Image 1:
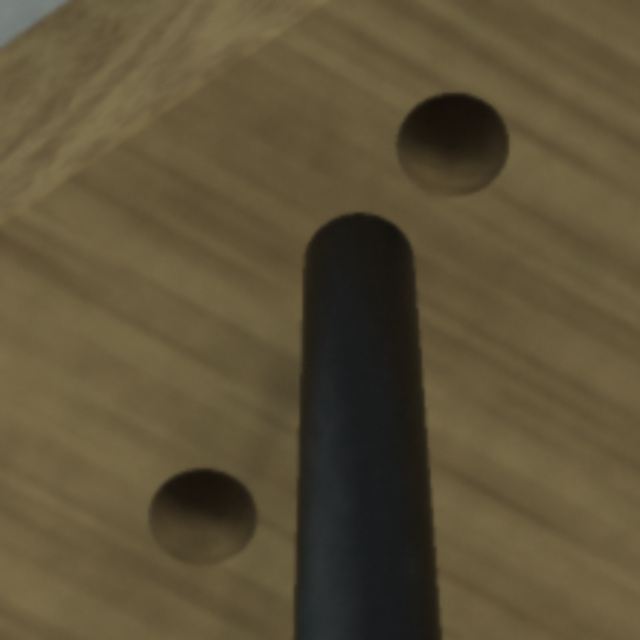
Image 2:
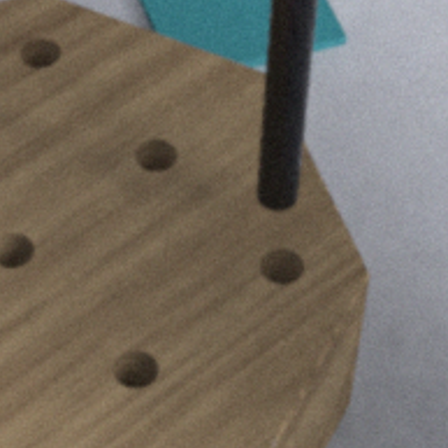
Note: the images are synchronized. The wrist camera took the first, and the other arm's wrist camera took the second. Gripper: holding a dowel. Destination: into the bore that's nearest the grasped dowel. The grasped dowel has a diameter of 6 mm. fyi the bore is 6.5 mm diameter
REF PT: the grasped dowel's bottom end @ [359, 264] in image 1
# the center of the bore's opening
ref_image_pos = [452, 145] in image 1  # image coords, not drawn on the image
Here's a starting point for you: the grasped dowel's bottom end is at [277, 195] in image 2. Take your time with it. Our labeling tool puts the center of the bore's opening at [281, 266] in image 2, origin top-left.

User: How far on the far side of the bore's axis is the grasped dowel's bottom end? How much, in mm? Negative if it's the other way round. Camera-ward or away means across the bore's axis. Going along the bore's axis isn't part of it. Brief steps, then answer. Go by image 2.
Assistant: Image 2: tip at [277, 195], bore at [281, 266]
Image 1: tip at [359, 264], bore at [452, 145]
Let g be the gap along the axis, d the offset away from image 2's camera, and s the offset to the right in image 2
s ≈ -1.6 mm
In image 2 it looks 10.0 mm out along the axis: 0.61 g + 0.79 d = 10.0
In image 1 it looks -5.7 mm across the axis (right is positive): -1.0 d - 0.08 s = -5.7
Solving: g = 8.8 mm, d = 5.8 mm
Answer: 5.8
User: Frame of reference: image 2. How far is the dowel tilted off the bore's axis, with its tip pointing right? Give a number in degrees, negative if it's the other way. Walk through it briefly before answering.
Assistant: Tip at [277, 195]
30 mm back along its center line: [290, 46]
If it were straight, that would be at [290, 46]
The difference has a component of 0.0 px right
At about 7.71 px/mm, that's 0.0 / 7.71 = 0.0 mm
Its rear end leans asin(0.0 / 30) = 0° that way
Answer: 0
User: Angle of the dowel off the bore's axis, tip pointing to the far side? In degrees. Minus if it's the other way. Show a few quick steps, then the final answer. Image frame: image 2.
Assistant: Tip at [277, 195]
30 mm back along its center line: [290, 46]
If it were straight, that would be at [290, 46]
The difference has a component of 0.0 px to the far side
At about 5.64 px/mm, that's 0.0 / 5.64 = 0.0 mm
Its rear end leans asin(0.0 / 30) = 0° that way
Answer: 0
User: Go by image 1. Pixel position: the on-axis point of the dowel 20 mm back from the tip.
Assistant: [364, 481]
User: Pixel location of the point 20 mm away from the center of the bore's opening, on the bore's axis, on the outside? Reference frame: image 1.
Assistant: [474, 325]
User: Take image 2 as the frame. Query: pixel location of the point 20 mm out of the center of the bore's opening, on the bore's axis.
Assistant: [290, 176]
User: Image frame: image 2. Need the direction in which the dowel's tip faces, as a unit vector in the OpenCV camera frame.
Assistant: [0.03, 0.56, 0.83]
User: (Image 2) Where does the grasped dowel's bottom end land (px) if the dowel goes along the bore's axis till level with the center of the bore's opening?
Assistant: [273, 233]
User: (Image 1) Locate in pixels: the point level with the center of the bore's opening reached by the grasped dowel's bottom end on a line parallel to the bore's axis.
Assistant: [357, 189]
